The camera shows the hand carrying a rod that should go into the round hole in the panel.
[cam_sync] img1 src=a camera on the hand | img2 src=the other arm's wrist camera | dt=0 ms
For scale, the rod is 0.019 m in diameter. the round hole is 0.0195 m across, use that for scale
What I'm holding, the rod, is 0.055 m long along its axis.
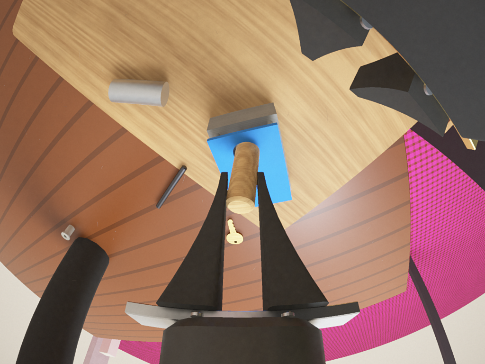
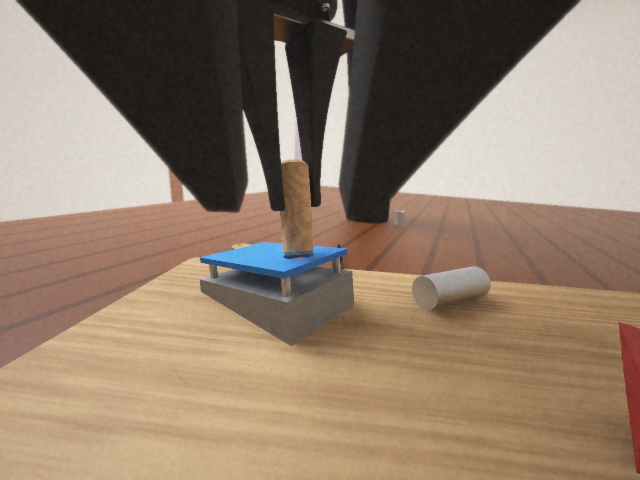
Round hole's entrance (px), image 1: (245, 152)
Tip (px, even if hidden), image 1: (247, 149)
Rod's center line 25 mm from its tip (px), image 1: (244, 172)
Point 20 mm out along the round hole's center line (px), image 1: (245, 167)
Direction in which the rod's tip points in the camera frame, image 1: [0.11, -0.76, 0.64]
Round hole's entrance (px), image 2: (299, 255)
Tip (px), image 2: (298, 254)
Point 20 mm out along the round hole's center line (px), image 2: (295, 223)
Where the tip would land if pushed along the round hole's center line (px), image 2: (298, 256)
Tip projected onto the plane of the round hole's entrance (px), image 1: (247, 148)
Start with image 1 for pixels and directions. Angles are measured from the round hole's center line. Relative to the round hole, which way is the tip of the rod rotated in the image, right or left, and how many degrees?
Right, 7 degrees
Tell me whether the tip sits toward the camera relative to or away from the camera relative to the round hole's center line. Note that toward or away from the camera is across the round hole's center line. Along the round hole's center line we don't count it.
Toward
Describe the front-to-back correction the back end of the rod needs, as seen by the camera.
Leaning toward the camera
